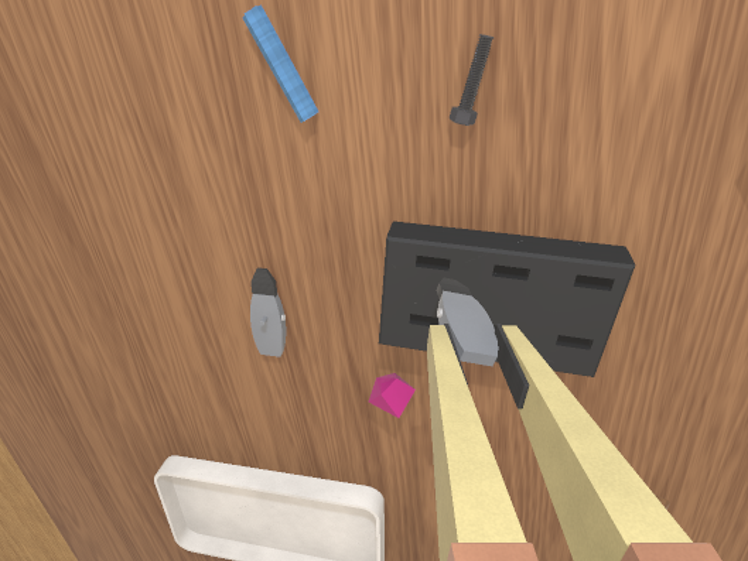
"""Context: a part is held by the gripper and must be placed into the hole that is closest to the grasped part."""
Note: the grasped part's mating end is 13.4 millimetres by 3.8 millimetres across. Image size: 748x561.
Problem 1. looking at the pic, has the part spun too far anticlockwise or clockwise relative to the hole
clockwise
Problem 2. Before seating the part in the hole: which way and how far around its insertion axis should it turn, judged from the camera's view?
counterclockwise 12°
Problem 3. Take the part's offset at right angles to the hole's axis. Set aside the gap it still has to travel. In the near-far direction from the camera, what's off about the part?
It's too far from the camera.
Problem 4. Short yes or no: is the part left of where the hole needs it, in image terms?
No
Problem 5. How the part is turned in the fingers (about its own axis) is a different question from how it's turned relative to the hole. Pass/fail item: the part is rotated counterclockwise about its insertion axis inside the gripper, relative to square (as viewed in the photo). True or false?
False
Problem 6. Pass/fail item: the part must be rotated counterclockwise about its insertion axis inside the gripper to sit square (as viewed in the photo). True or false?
True
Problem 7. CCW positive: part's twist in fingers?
-12°
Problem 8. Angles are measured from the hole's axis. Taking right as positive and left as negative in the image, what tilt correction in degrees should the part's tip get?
14°
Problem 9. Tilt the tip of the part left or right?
Right
